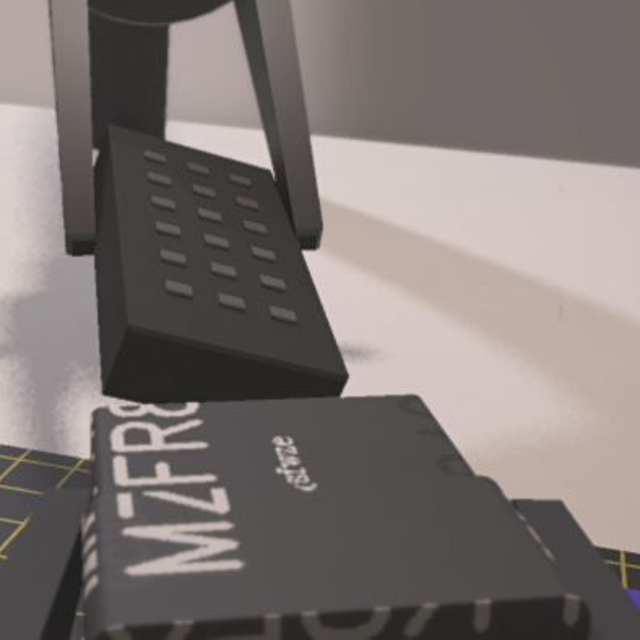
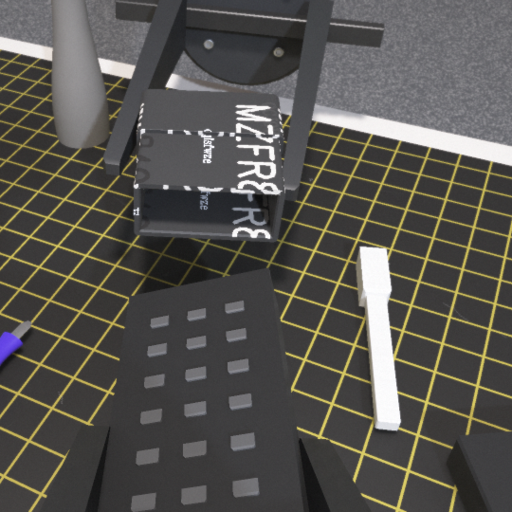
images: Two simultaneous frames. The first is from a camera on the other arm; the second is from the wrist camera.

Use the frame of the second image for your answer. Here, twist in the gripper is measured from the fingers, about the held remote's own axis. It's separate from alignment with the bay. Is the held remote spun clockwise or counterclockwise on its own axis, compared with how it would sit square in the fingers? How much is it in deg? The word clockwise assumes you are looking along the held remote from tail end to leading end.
Counterclockwise, 17°

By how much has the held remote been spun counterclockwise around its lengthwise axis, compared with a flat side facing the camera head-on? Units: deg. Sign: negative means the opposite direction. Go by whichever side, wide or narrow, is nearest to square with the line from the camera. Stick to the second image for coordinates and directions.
14

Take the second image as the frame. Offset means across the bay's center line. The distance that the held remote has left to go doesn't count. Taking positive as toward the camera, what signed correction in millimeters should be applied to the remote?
+2.4 mm

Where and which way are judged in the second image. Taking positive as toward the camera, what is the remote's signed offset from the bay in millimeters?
-2.4 mm

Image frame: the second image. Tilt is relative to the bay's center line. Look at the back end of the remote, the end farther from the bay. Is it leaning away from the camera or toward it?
Toward it

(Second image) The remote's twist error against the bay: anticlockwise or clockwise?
The twist error is anticlockwise.

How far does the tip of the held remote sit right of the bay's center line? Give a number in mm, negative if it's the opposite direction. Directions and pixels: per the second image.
-0.5
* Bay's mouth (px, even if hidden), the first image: [258, 471]
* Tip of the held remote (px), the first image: [228, 388]
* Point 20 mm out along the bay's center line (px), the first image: [239, 415]
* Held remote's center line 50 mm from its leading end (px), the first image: [198, 253]
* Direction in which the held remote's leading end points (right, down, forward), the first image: [0.15, 0.43, -0.89]
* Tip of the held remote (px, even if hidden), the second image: [204, 301]
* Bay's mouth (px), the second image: [207, 213]
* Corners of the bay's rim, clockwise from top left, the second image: [140, 189], [278, 195], [271, 237], [140, 230]
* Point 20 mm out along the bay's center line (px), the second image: [206, 255]
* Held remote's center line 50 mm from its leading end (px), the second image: [204, 424]
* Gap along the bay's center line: 37.0 mm
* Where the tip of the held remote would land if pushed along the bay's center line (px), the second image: [205, 219]
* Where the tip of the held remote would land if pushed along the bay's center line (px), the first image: [261, 486]

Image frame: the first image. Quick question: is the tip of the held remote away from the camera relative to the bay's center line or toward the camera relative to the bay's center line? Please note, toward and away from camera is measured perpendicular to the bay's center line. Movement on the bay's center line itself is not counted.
Away

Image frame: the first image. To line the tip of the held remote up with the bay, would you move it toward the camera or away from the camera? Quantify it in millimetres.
Toward, 2.4 mm
